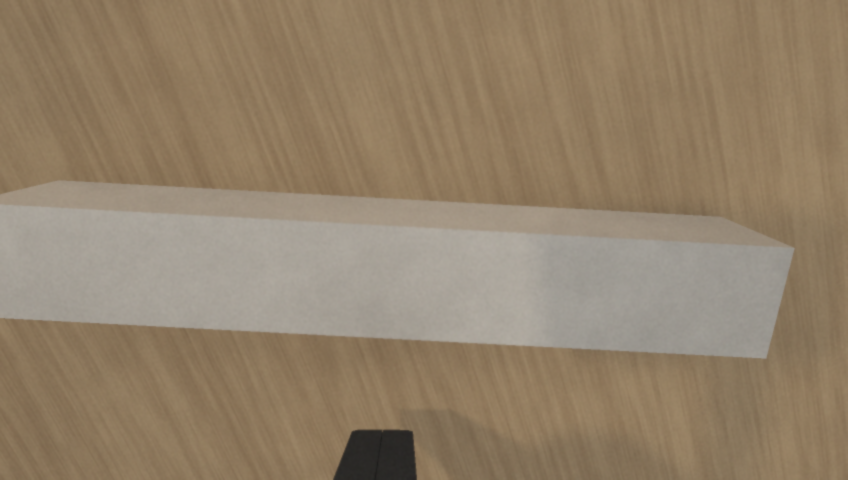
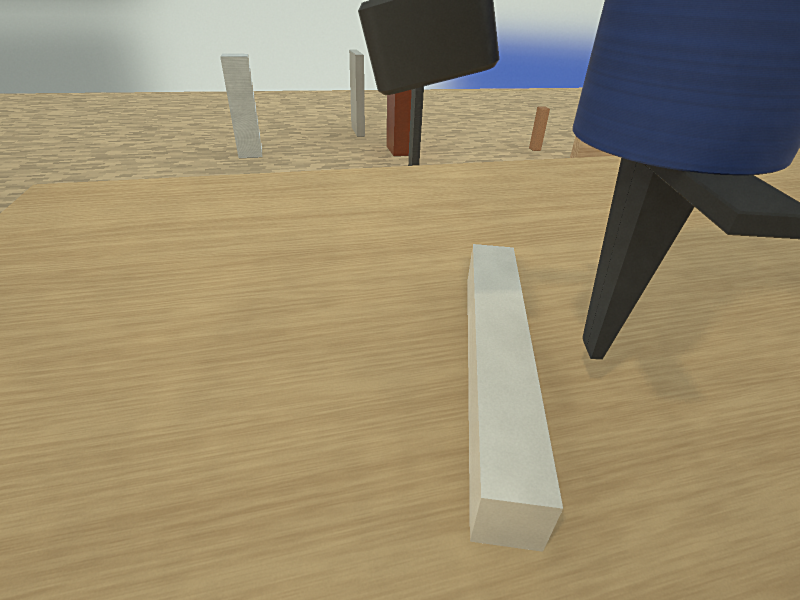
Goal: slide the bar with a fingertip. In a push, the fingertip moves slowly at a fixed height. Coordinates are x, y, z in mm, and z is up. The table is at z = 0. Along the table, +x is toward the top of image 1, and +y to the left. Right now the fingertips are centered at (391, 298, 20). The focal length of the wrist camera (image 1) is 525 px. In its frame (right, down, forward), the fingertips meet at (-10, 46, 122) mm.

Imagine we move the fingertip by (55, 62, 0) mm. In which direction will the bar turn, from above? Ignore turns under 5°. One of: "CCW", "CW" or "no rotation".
CW
